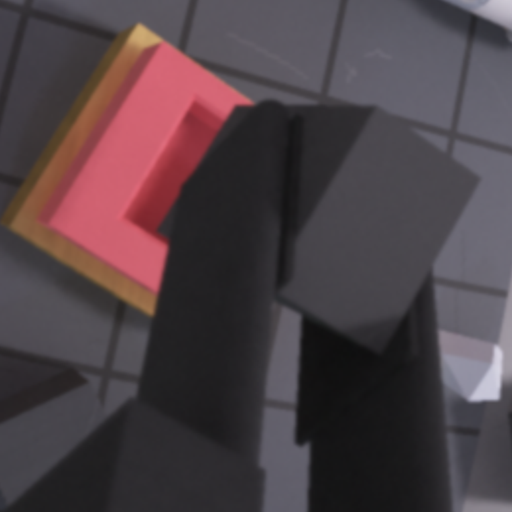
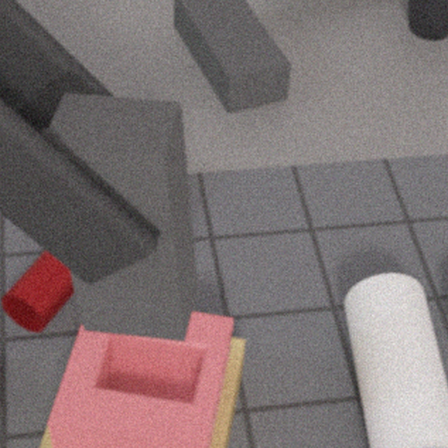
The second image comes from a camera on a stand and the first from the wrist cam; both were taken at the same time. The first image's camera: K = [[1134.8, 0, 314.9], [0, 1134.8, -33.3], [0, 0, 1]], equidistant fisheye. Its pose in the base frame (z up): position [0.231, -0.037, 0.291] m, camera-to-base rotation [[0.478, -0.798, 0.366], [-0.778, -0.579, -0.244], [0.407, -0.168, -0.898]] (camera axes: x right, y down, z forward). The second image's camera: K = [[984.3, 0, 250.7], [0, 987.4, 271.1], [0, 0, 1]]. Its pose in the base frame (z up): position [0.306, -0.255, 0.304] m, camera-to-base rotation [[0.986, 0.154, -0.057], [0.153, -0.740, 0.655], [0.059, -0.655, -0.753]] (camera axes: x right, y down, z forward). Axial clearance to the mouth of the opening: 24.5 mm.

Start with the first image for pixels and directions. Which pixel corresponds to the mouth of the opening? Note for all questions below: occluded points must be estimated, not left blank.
x=198, y=183

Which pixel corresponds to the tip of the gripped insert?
x=236, y=194

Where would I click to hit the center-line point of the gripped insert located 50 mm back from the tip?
x=343, y=222

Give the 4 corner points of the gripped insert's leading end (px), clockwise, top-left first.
x=235, y=104, x=314, y=157, x=238, y=283, x=155, y=231

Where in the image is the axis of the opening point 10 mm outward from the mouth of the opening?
x=215, y=183

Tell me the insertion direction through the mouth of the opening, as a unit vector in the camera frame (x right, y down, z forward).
[-0.41, 0.17, 0.90]

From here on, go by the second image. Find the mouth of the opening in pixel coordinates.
x=151, y=365

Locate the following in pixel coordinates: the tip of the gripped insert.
x=142, y=310

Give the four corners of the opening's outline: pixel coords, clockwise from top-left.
x=111, y=331, x=205, y=347, x=192, y=401, x=94, y=385

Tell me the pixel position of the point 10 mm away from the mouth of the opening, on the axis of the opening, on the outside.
x=150, y=344

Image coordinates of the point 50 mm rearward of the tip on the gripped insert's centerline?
x=119, y=165

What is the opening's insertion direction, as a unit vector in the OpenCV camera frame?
[-0.06, 0.66, 0.75]

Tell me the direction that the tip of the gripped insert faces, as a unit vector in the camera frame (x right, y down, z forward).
[0.02, 0.68, 0.74]

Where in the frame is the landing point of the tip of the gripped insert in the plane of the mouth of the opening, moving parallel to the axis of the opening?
x=144, y=364

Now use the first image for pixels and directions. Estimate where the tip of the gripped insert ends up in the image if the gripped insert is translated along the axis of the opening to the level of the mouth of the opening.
x=193, y=191

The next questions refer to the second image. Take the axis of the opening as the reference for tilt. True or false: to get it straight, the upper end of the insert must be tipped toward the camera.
True

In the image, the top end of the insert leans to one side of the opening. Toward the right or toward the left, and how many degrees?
Toward the left, 4°

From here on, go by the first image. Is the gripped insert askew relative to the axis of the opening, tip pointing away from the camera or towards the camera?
away
